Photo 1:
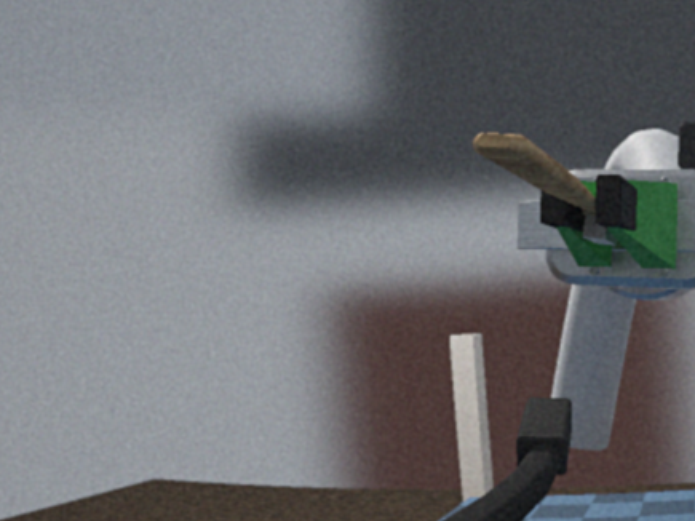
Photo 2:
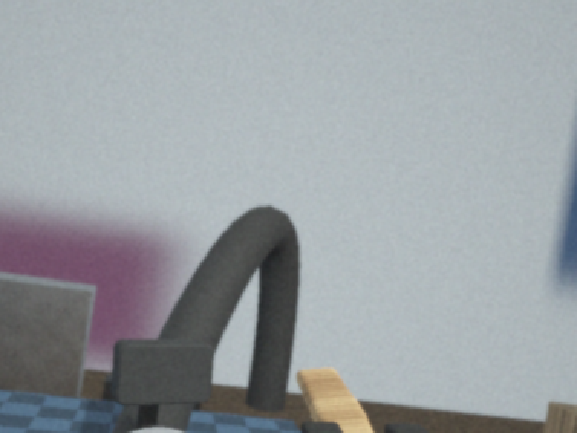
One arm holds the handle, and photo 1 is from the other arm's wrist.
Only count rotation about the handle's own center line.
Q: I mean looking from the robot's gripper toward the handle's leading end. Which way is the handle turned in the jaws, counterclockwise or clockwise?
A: Counterclockwise

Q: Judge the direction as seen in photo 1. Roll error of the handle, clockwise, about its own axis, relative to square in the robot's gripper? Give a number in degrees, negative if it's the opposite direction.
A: 6

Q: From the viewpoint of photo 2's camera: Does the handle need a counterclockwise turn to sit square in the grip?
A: No

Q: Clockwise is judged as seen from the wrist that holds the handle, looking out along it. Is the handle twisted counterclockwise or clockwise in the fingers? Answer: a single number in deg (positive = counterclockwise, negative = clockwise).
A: 6
